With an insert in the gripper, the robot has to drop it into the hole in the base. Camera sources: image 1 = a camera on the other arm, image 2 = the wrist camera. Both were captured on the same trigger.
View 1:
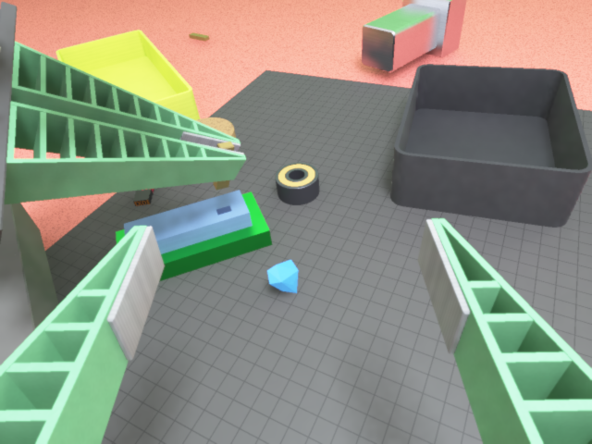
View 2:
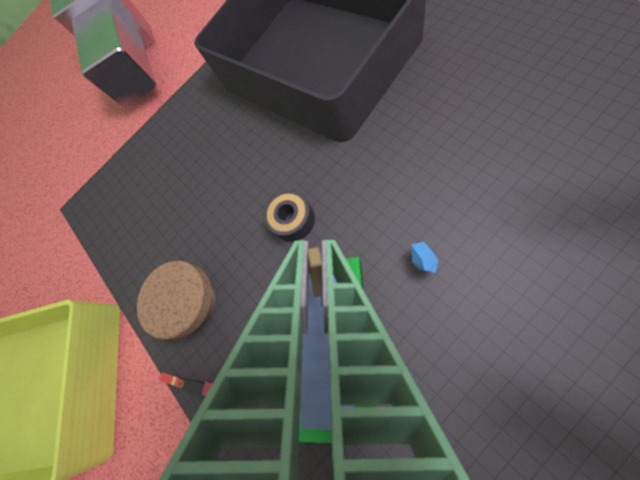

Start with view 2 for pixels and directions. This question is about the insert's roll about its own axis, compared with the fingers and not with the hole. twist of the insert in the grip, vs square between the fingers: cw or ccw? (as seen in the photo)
ccw
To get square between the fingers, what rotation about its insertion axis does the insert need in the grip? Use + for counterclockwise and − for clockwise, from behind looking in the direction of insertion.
-10.2°
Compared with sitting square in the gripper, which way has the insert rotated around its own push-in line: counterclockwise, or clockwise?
It has rotated counterclockwise, by 10.2 degrees.
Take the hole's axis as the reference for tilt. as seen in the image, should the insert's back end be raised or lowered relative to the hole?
it should be lowered.
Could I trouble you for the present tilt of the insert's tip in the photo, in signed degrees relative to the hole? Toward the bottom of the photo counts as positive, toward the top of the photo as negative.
+14.5°
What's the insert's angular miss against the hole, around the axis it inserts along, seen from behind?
10.2 degrees counterclockwise
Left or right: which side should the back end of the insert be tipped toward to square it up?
Left
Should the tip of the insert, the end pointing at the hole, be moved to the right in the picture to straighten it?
Yes
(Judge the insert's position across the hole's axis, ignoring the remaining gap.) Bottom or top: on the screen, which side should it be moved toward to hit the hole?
bottom
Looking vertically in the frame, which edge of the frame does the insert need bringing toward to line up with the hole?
The bottom edge
